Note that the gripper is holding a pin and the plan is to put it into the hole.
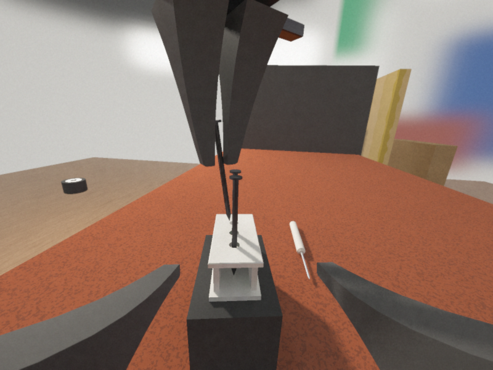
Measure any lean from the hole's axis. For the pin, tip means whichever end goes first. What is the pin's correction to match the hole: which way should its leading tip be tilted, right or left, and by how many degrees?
Left, 8 degrees
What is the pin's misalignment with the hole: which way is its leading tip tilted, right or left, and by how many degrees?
Right, 8 degrees
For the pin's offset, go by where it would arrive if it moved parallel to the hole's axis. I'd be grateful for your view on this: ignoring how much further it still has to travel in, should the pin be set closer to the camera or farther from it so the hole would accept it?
farther
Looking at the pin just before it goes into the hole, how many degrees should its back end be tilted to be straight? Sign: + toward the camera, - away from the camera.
-4°
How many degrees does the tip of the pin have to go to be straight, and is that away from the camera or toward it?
4°, toward the camera
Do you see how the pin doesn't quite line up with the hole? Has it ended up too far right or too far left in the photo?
It's ended up too far left.
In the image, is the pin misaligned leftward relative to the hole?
Yes
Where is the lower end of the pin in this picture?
[229, 220]
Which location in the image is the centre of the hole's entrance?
[234, 222]
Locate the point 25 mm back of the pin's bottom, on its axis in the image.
[224, 182]
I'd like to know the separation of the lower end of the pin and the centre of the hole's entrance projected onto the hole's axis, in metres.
0.006
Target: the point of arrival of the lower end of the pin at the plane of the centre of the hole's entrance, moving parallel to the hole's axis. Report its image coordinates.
[229, 229]
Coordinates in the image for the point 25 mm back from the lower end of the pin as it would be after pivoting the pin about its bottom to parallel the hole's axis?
[230, 181]
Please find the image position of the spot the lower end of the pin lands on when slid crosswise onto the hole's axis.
[234, 214]
